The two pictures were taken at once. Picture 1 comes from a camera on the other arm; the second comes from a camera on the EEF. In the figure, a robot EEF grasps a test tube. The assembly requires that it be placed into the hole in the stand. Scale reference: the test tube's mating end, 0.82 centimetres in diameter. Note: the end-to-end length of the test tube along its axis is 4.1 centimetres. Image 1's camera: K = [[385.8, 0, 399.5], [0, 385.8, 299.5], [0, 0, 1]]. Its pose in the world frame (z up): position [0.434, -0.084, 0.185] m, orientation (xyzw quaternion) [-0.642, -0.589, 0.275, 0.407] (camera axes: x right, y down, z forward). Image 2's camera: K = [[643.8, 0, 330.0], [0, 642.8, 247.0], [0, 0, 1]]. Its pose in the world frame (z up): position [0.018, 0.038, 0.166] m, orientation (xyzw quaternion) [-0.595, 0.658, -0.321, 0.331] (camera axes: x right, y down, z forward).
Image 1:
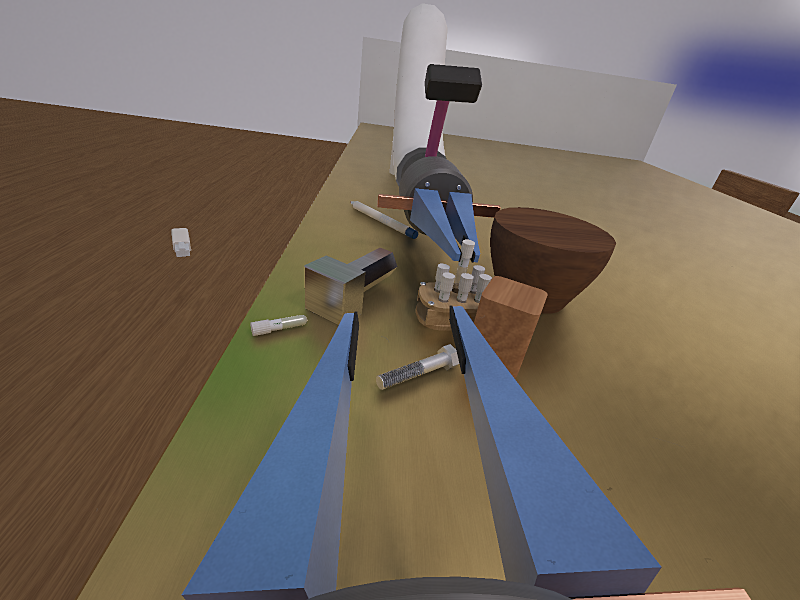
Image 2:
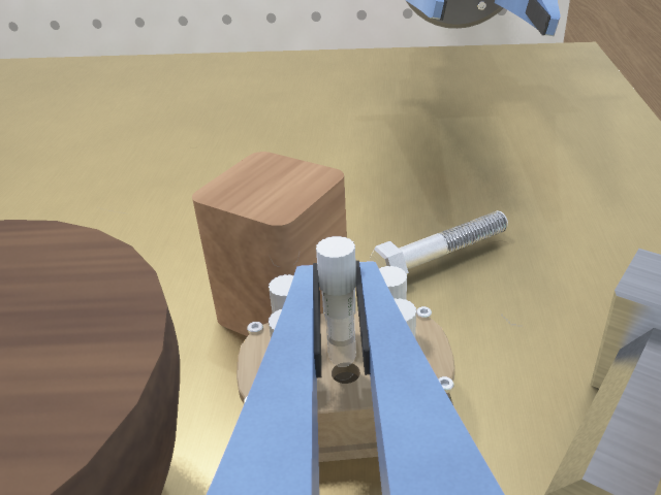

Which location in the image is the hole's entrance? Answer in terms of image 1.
[456, 290]
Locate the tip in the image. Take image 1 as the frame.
[458, 285]
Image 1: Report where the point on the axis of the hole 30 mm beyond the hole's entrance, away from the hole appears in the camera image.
[463, 260]
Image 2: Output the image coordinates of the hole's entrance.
[345, 372]
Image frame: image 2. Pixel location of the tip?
[342, 363]
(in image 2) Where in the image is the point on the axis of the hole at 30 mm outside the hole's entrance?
[341, 296]
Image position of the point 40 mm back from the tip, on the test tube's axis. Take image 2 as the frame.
[335, 251]
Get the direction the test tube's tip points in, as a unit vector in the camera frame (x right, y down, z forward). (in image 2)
[0.06, 0.84, 0.54]
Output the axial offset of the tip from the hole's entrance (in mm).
5.1 mm
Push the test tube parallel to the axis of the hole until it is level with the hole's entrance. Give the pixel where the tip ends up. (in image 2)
[343, 375]
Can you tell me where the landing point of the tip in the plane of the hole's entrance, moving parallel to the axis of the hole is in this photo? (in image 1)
[456, 290]
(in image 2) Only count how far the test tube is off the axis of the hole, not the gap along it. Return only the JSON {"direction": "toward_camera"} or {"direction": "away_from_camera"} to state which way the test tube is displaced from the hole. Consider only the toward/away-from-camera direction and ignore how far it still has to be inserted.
{"direction": "toward_camera"}
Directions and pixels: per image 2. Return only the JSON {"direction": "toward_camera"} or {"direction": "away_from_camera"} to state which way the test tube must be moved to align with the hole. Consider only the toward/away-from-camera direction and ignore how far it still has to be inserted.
{"direction": "away_from_camera"}
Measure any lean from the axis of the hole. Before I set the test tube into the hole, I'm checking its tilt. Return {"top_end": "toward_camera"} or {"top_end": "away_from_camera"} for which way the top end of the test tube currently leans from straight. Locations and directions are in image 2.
{"top_end": "away_from_camera"}
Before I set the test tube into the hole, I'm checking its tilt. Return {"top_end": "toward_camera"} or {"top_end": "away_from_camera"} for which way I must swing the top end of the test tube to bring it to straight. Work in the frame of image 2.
{"top_end": "toward_camera"}
